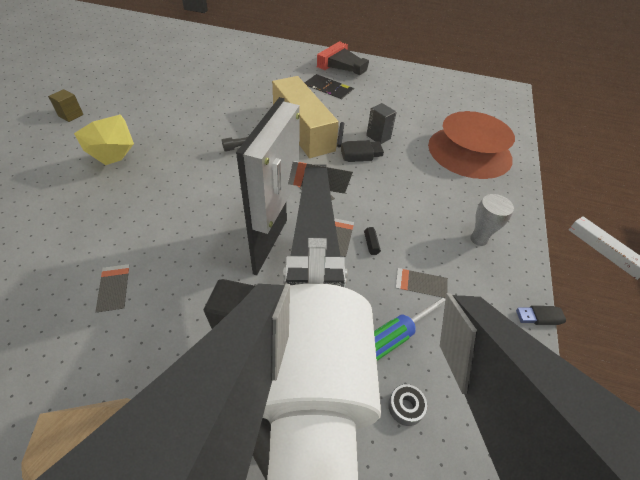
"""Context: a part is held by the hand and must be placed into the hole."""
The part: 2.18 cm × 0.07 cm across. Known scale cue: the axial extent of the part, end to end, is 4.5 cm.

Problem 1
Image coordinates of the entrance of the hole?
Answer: (279, 177)

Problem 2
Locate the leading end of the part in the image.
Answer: (290, 172)

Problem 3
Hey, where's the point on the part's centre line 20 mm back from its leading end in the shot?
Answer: (316, 177)

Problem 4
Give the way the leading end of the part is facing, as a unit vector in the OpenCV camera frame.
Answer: [-0.97, -0.14, -0.18]

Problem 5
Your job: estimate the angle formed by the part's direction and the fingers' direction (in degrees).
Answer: 90°

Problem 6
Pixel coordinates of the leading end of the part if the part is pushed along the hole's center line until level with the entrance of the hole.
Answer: (286, 171)

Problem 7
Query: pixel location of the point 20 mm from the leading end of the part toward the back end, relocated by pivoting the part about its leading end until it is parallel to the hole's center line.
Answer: (316, 179)

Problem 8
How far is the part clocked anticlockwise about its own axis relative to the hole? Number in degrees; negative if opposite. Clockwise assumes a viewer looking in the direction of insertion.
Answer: -3

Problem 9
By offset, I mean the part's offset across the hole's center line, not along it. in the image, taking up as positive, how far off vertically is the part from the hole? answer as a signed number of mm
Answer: +5.1 mm

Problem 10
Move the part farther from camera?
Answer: No

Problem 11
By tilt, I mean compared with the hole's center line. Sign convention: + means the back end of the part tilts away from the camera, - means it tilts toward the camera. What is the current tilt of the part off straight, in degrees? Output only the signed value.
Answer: +21

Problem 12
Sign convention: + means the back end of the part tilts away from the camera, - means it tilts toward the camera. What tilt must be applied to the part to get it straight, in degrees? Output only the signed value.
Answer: -21
